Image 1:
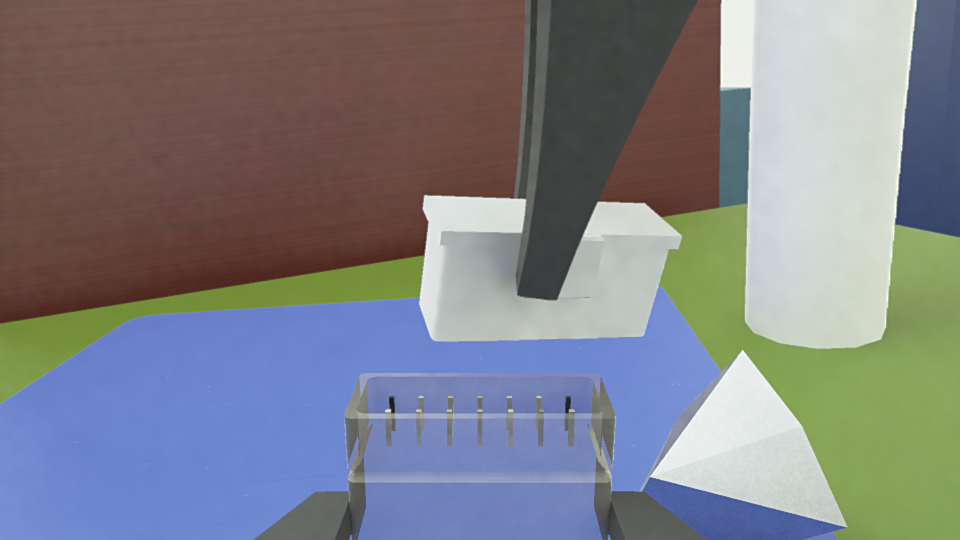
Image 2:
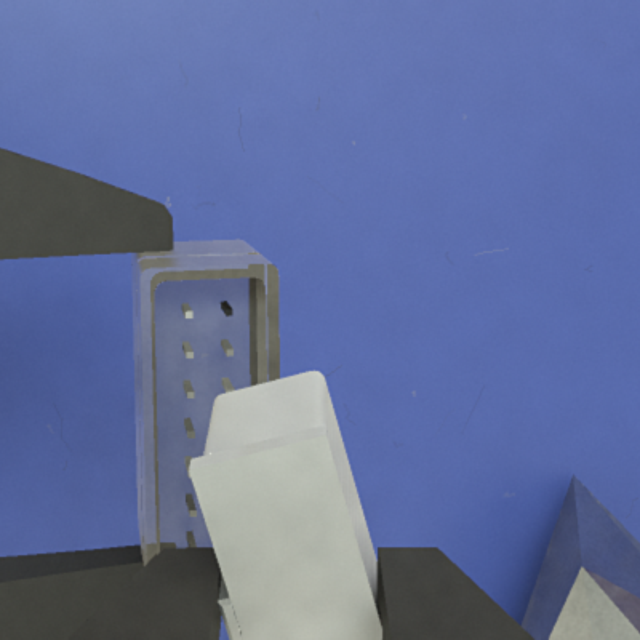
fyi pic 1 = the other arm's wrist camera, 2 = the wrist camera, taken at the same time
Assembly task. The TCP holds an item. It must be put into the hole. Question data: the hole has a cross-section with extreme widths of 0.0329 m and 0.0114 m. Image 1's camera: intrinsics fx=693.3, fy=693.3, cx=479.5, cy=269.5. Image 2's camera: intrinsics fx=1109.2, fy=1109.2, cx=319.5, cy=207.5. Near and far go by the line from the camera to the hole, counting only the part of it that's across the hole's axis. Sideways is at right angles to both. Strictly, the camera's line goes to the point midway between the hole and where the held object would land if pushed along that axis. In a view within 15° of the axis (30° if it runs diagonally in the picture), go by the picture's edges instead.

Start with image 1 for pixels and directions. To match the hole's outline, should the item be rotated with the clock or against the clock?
with
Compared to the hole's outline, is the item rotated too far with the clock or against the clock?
against
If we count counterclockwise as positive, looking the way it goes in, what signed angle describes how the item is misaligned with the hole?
15.4°
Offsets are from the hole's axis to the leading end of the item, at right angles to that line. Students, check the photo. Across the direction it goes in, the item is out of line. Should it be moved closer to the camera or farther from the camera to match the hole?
Closer
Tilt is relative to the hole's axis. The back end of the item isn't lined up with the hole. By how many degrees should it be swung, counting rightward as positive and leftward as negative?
-8.5°
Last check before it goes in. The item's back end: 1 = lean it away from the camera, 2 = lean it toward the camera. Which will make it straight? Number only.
1
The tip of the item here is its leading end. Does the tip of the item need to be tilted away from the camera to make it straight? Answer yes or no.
no
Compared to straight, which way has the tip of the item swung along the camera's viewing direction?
Away from the camera
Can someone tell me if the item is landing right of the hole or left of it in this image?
It's landing right of it.
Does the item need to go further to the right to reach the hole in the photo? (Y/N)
N
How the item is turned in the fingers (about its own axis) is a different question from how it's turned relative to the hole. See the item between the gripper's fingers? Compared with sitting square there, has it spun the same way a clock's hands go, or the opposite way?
It has spun the opposite way to a clock's hands, by 15.4°.
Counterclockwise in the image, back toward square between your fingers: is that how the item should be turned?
No
